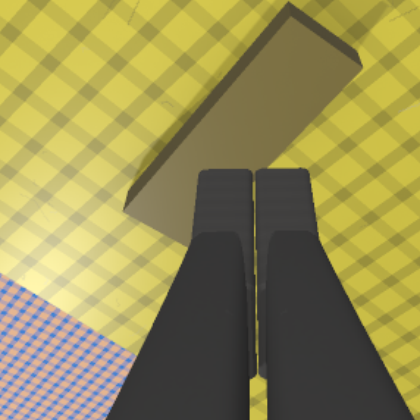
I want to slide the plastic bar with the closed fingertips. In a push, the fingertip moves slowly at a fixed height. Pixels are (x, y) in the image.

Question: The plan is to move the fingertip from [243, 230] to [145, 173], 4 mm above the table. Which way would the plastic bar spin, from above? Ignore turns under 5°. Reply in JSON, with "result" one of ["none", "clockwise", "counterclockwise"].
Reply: {"result": "clockwise"}
